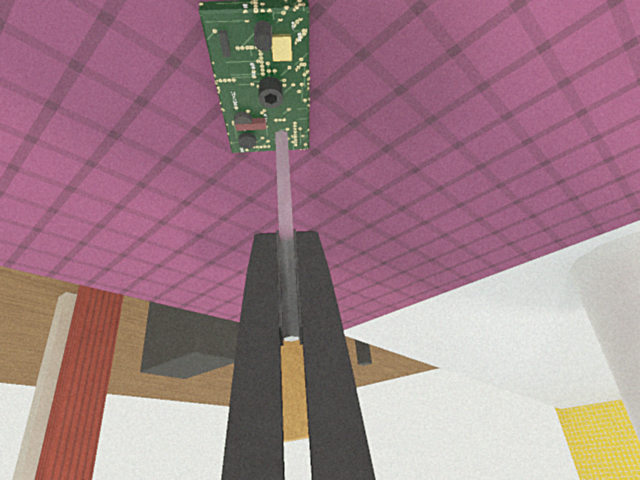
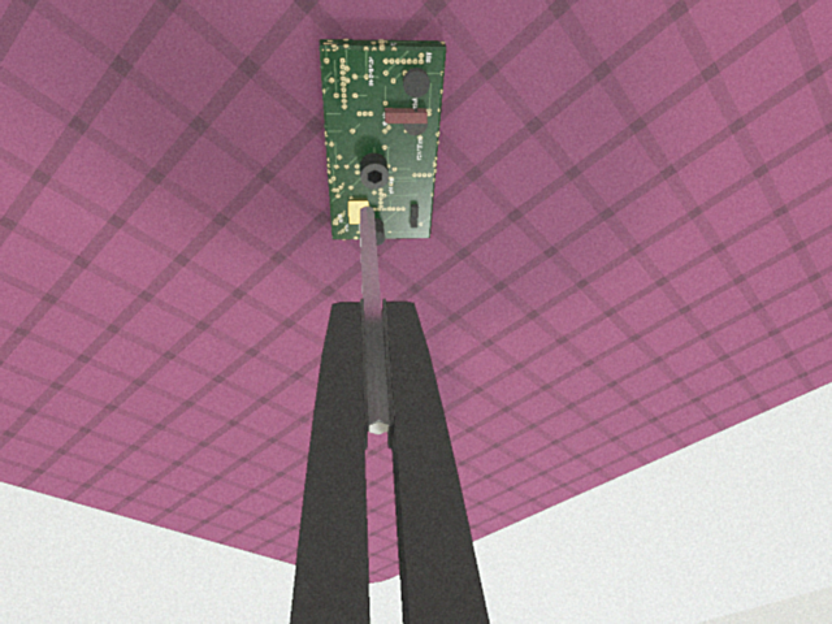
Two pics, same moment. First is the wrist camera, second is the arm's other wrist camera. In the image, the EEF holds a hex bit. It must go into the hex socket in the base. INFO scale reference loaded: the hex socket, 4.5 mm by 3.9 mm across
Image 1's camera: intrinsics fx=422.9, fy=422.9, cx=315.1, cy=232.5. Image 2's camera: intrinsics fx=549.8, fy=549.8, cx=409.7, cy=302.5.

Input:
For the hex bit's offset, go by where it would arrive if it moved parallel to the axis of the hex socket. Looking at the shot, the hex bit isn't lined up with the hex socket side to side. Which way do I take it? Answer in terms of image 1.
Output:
Left
